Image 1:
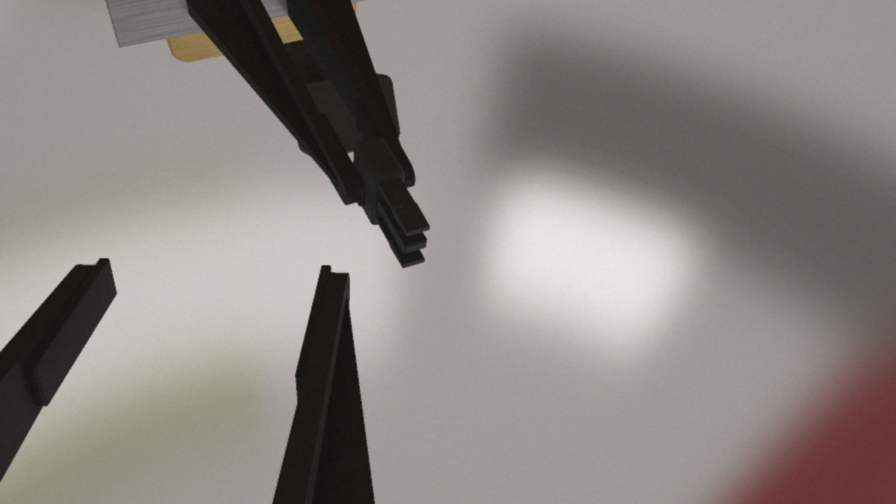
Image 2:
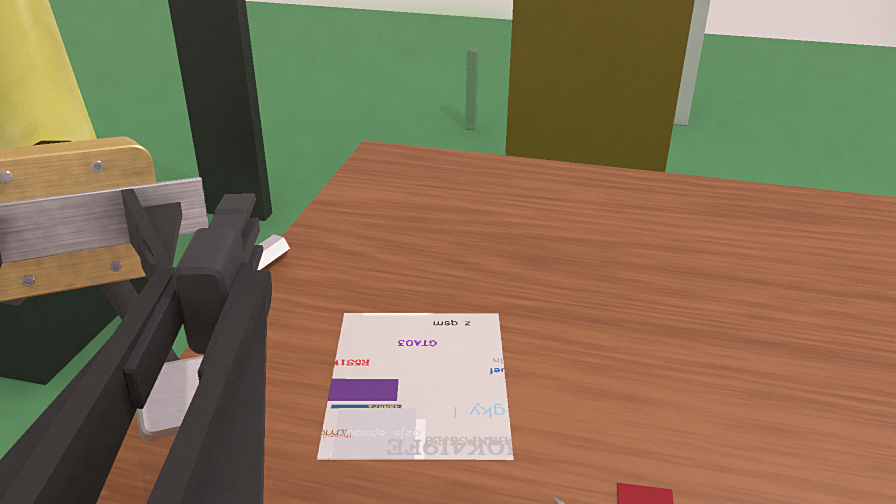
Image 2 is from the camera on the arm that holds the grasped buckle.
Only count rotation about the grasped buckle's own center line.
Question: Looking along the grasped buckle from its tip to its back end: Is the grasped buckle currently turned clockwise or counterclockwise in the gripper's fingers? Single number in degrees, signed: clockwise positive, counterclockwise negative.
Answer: 2.6
